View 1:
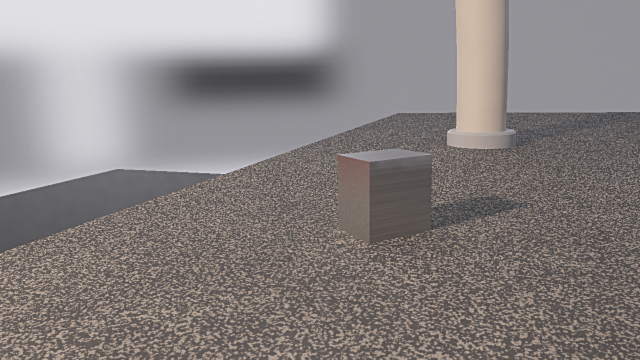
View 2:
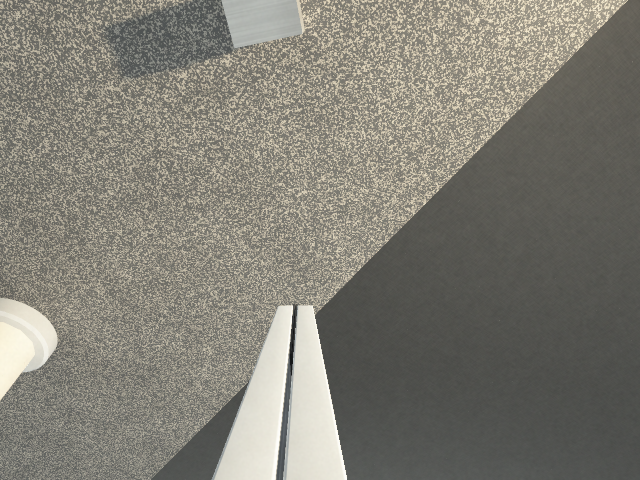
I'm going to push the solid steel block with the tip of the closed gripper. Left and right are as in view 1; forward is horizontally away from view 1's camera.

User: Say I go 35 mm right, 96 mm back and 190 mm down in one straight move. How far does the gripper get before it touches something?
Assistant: About 187 mm
